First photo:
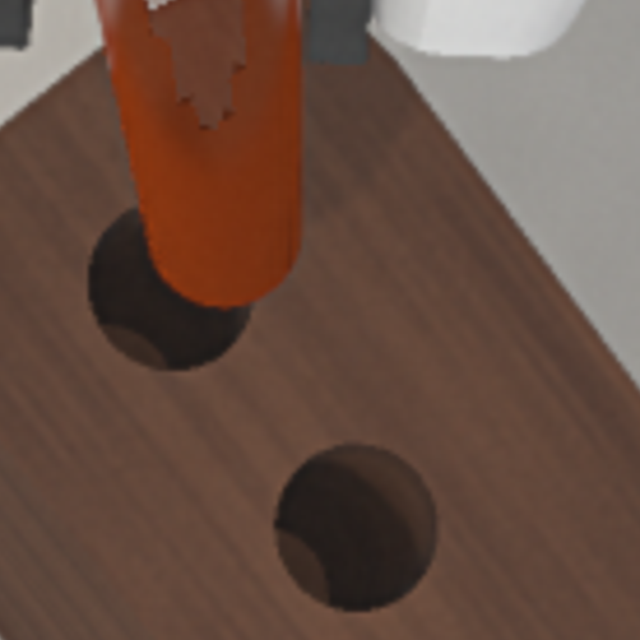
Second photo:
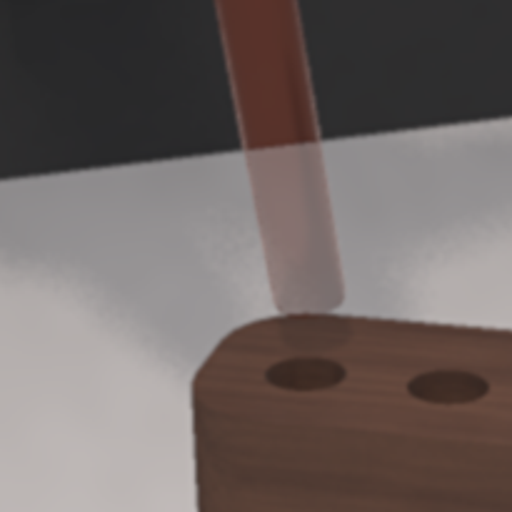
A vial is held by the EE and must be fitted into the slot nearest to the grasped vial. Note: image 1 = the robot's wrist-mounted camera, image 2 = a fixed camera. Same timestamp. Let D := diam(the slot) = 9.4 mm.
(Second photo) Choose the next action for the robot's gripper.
Tilt the vial's back end 8° right and 5° to the far side, pivoting on its leading end. Move the vial 1 mm left and 2 mm to the near side. Then guide it straight in.
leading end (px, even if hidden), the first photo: [224, 231]
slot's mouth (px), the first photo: [171, 285]
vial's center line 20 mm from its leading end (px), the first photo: [213, 132]
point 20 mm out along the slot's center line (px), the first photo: [218, 206]
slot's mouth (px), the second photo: [305, 373]
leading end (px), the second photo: [310, 302]
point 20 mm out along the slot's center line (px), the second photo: [301, 209]
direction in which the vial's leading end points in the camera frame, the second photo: [0.10, 0.87, 0.48]
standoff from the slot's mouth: 8 mm
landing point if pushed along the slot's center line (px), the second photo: [312, 365]
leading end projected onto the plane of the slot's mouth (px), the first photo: [205, 261]

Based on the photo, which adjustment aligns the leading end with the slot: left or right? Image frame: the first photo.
left

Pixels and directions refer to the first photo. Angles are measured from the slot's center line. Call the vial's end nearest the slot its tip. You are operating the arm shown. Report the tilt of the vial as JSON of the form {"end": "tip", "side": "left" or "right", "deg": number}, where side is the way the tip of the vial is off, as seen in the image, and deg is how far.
{"end": "tip", "side": "right", "deg": 9}

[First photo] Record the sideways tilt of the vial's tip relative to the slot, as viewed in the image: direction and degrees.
Right, 9°
